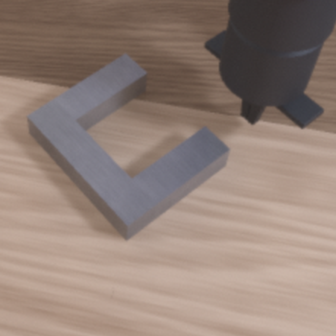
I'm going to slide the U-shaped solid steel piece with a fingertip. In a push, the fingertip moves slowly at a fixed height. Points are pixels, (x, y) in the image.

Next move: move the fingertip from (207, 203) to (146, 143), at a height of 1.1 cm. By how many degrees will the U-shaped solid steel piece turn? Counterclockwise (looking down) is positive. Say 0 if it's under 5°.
14
